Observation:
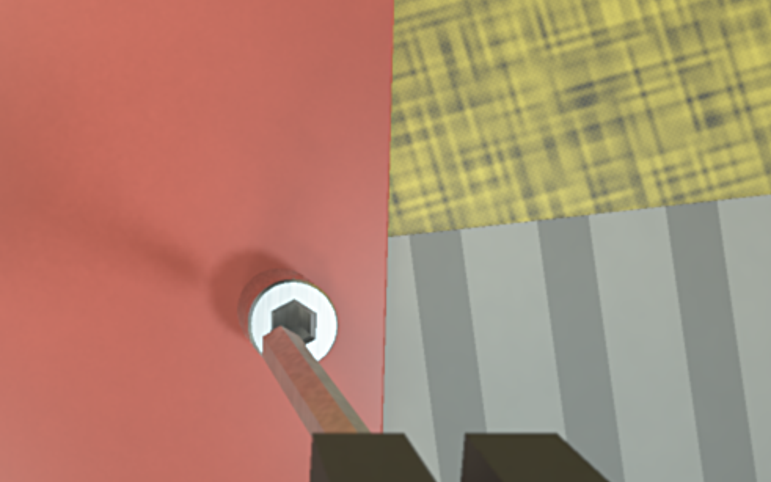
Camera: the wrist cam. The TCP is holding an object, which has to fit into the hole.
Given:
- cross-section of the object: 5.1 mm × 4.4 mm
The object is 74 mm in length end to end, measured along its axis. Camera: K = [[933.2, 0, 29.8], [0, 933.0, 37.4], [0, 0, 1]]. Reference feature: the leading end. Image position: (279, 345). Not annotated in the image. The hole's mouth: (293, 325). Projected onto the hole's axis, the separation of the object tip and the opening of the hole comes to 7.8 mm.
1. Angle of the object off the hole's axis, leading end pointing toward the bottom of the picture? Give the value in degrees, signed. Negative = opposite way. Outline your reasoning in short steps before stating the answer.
Leading end at (279, 345)
20 mm back along its center line: (333, 424)
If it were straight, that would be at (330, 403)
The difference has a component of 20.8 px toward the bottom of the picture
At about 10.2 px/mm, that's 20.8 / 10.2 = 2.0 mm
Its tail end leans asin(2.0 / 20) = 6° that way, so its leading end points toward the top of the picture
=> -6
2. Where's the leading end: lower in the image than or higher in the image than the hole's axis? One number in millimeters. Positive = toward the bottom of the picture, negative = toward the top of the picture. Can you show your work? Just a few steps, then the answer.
Leading end at (279, 345), hole at (293, 325)
Gap along the axis ≈ 7.8 mm
Pushed straight in, it lands at (264, 327)
Its miss has a component of 2.6 px toward the bottom of the picture
Scale that way ≈ 7.82 px/mm
Offset = 2.6 / 7.82 = 0.3 mm
=> 0.3
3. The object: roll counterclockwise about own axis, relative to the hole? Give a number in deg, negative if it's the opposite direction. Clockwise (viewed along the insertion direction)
2
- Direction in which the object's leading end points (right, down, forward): [0.00, -0.06, 1.00]
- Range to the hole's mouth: 13.1 cm
